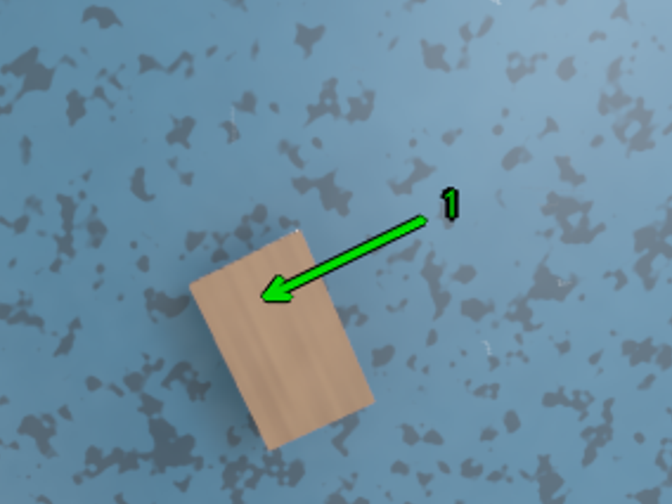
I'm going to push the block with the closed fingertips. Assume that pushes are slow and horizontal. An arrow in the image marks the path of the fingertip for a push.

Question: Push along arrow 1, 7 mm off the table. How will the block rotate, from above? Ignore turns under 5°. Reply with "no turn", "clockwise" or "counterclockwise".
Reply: counterclockwise
